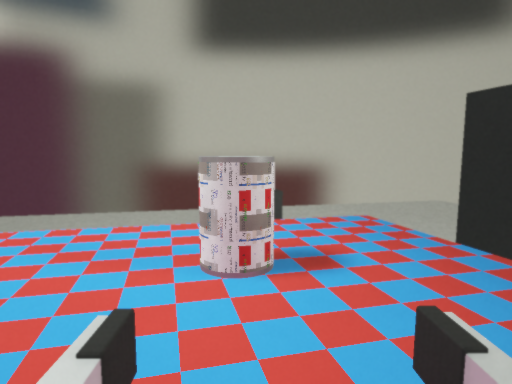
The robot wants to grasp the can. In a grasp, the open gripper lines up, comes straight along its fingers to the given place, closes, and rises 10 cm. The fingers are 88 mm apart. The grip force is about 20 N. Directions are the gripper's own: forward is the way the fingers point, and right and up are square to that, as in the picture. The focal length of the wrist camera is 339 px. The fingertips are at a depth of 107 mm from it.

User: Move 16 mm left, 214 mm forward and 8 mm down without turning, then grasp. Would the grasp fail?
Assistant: Yes
